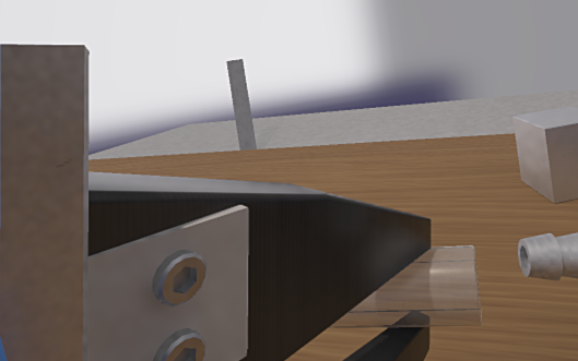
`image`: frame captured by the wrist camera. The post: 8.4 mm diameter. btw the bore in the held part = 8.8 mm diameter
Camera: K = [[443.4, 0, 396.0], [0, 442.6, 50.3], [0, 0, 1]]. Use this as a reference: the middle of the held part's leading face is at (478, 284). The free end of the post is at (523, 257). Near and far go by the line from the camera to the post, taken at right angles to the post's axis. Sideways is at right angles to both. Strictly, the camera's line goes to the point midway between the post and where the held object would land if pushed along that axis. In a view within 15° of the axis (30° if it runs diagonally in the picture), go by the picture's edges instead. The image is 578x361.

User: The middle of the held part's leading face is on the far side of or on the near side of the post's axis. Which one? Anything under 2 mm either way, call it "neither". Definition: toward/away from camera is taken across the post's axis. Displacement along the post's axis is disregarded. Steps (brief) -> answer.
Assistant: Leading end at (478, 284), post at (523, 257)
Gap along the axis ≈ 7.9 mm
Pushed straight on, it lands at (516, 282)
Its miss has a component of 10.6 px to the far side
Scale that way ≈ 1.66 px/mm
Offset = 10.6 / 1.66 = 6.4 mm
=> far side
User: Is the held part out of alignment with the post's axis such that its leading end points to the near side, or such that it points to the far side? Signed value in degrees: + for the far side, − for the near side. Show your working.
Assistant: Leading end at (478, 284)
10 mm back along its center line: (427, 285)
If it were straight, that would be at (428, 285)
The difference has a component of 1.8 px to the far side
At about 0.7 px/mm, that's 1.8 / 0.7 = 2.6 mm
Its rear end leans asin(2.6 / 10) = 15° that way, so its leading end points to the near side
=> -15
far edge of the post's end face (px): (518, 258)
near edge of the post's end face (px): (529, 256)
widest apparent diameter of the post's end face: 38 px
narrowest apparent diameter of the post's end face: 11 px
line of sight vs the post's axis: 71 degrees
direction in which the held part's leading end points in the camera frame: [0.98, -0.11, -0.15]
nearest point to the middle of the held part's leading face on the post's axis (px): (483, 258)
